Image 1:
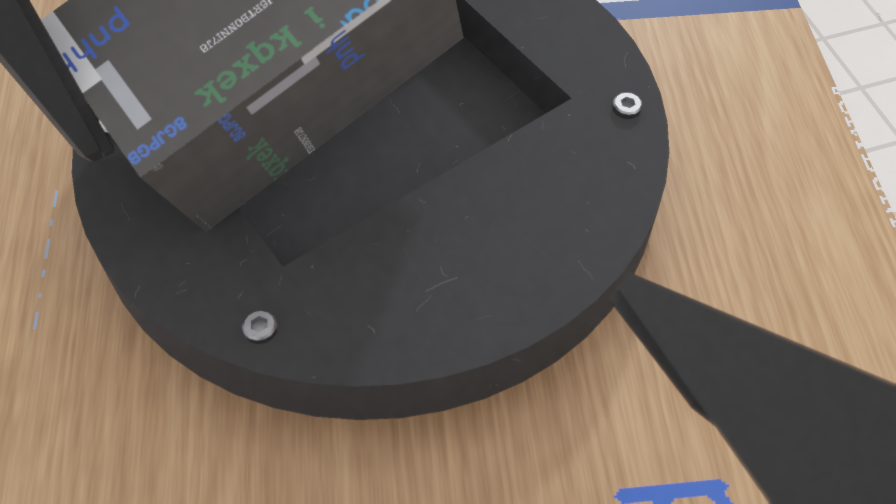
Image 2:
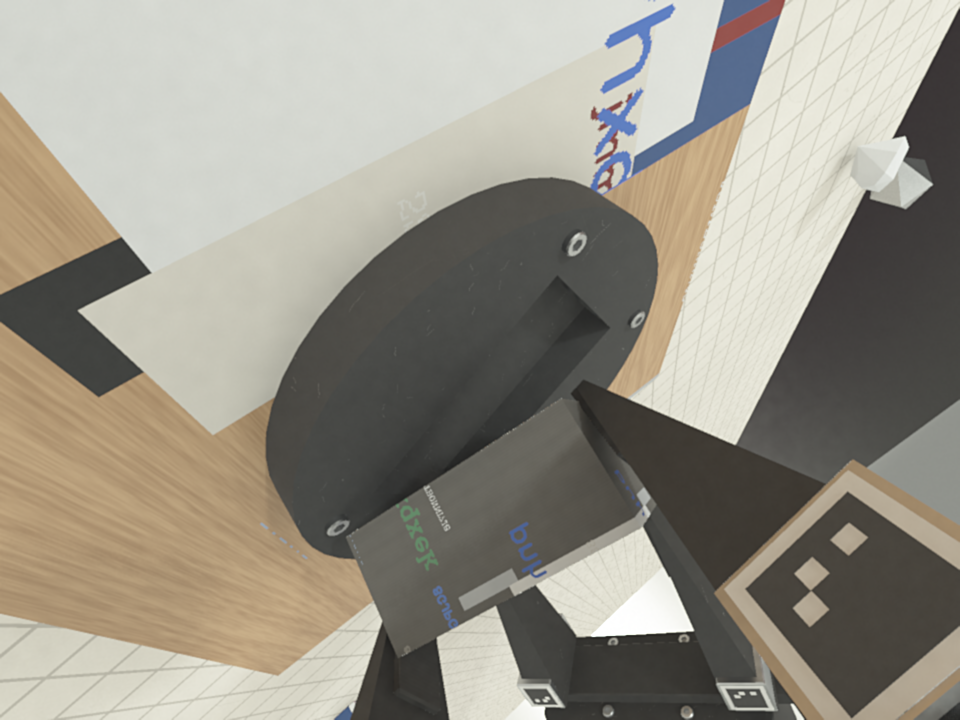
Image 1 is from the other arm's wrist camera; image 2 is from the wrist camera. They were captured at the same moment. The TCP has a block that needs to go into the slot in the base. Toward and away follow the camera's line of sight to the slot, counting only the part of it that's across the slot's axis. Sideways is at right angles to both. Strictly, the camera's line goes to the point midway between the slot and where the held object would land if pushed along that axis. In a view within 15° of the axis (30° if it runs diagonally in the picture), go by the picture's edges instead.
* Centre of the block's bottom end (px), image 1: [284, 69]
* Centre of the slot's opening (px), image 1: [372, 108]
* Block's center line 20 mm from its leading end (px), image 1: [250, 13]
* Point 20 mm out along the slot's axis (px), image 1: [366, 33]
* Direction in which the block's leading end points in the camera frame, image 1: [0.12, 0.29, 0.95]
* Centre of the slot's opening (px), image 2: [502, 403]
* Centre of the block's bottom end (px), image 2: [478, 466]
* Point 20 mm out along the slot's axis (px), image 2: [553, 457]
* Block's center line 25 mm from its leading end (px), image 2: [530, 563]
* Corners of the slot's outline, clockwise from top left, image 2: [557, 275], [610, 327], [463, 494], [372, 493]
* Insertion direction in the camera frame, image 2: [-0.60, -0.62, 0.50]
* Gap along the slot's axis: 11 mm
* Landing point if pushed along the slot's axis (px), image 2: [452, 435]
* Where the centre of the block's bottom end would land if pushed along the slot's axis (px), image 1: [291, 107]

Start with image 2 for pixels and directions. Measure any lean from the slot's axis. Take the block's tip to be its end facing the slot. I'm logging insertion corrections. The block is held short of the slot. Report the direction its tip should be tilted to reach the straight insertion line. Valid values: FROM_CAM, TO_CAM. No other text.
FROM_CAM

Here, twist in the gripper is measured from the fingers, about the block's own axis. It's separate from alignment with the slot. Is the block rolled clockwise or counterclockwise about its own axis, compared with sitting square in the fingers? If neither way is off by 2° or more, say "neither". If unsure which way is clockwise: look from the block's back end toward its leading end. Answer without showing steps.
neither

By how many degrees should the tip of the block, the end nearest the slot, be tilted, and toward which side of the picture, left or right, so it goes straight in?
13° to the left

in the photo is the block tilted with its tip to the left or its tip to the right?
right

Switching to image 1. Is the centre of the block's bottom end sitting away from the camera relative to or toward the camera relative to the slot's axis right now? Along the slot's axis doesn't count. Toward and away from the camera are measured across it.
Away

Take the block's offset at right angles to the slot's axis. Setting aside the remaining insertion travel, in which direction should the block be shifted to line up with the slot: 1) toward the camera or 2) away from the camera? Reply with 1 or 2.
1

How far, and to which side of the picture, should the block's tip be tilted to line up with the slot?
10° to the left
